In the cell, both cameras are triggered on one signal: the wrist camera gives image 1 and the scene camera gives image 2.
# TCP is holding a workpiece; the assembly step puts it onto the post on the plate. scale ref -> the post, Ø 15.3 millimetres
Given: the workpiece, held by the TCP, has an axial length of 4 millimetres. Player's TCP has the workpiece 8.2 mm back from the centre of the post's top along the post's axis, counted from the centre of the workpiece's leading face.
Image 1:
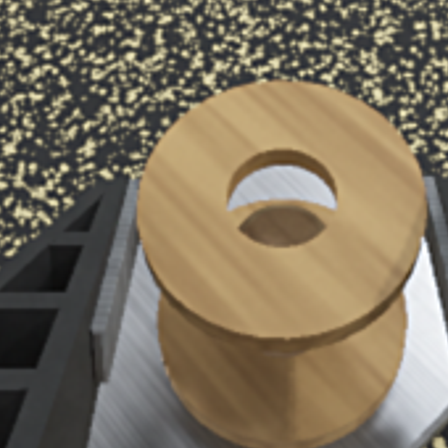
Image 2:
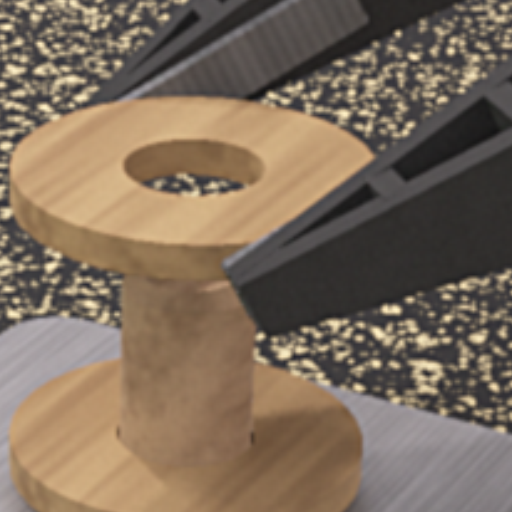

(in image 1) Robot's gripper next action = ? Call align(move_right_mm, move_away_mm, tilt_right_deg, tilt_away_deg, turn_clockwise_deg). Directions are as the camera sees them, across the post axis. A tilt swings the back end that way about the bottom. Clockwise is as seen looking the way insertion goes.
align(0.0, 0.1, 0, 0, 0)
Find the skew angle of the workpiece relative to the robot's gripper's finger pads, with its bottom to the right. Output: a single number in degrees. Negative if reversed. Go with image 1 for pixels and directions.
0
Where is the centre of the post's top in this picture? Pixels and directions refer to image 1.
x=282, y=242
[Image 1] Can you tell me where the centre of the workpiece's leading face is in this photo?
x=282, y=213
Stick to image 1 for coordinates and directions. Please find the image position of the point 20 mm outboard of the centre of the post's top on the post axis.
x=281, y=165
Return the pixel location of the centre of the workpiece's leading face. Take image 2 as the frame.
x=193, y=203
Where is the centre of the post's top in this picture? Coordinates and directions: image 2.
x=190, y=269
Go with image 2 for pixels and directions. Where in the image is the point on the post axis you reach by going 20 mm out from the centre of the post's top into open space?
x=195, y=104
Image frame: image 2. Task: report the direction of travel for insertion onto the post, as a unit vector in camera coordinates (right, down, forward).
[0.01, 0.90, 0.43]
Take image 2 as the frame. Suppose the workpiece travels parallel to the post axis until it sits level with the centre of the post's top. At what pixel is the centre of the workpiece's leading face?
x=191, y=269
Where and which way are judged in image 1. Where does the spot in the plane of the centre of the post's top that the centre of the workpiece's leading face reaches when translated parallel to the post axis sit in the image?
x=282, y=242
